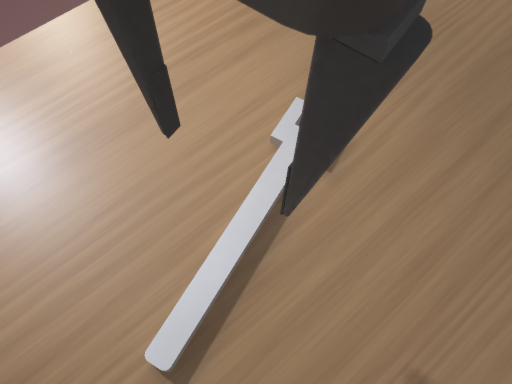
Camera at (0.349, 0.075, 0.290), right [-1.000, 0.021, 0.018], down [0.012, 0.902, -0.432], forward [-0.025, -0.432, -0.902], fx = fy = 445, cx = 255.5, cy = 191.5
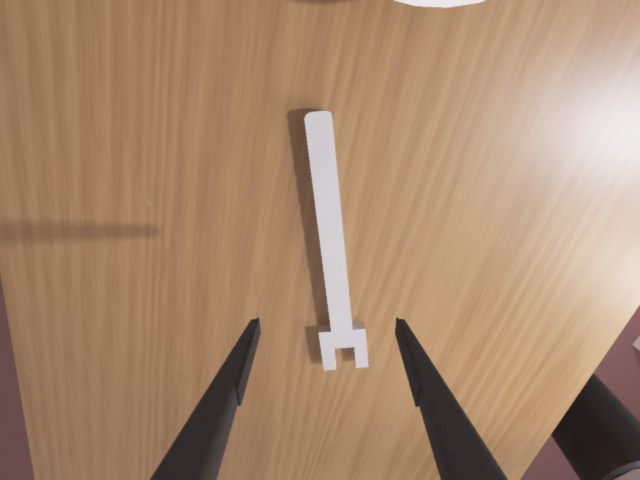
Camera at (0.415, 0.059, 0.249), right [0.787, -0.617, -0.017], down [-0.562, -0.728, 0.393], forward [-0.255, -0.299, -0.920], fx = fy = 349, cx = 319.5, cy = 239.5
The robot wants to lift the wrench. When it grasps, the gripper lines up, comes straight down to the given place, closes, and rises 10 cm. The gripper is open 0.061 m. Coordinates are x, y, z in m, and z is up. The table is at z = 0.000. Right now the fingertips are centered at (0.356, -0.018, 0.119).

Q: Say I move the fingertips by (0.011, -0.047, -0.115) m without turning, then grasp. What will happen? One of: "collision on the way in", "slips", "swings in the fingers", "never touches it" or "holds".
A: collision on the way in

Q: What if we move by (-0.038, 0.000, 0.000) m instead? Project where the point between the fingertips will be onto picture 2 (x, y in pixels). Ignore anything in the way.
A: (264, 364)

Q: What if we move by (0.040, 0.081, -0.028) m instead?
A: (286, 113)
